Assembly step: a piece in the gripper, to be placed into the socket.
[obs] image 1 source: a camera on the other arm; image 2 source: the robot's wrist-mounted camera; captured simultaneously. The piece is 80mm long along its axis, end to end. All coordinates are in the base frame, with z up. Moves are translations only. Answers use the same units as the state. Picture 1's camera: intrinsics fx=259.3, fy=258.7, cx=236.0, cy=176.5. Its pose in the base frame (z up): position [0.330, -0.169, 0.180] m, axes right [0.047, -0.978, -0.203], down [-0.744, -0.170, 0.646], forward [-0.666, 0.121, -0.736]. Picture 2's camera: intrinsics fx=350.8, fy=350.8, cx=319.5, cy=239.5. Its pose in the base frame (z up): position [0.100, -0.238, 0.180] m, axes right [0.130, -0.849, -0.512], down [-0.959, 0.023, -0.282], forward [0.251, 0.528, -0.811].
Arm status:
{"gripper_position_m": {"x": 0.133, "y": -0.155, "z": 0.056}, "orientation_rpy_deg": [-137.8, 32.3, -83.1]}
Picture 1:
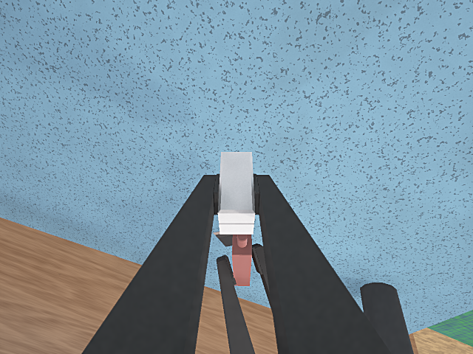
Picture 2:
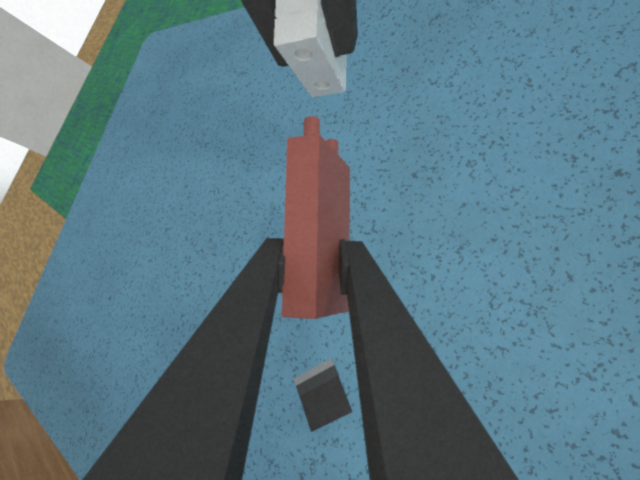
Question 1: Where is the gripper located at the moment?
{"x": 0.133, "y": -0.155, "z": 0.056}
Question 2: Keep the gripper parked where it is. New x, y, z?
{"x": 0.133, "y": -0.155, "z": 0.056}
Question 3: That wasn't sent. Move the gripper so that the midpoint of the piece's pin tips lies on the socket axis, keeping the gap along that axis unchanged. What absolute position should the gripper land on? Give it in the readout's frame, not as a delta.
{"x": 0.132, "y": -0.152, "z": 0.060}
